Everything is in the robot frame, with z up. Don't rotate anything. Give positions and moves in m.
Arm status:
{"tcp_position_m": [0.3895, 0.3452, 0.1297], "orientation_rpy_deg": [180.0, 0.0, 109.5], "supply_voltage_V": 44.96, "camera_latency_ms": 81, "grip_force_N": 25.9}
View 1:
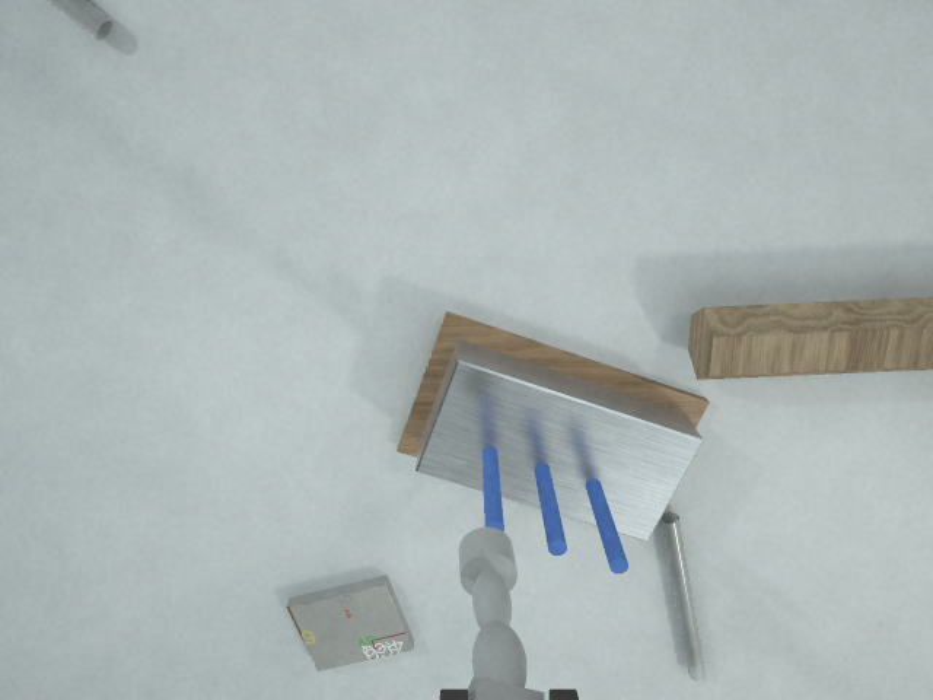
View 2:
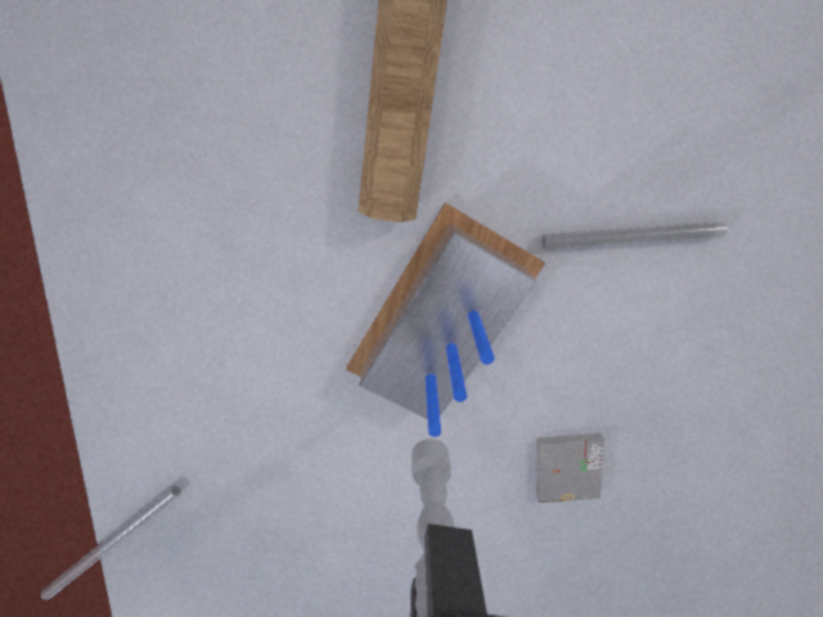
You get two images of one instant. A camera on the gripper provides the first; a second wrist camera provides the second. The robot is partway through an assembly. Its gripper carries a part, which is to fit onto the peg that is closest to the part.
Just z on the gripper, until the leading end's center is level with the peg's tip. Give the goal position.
[0.3895, 0.3452, 0.1188]
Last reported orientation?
[180.0, 0.0, 109.5]
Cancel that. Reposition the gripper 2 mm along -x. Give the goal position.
[0.3875, 0.3452, 0.1297]
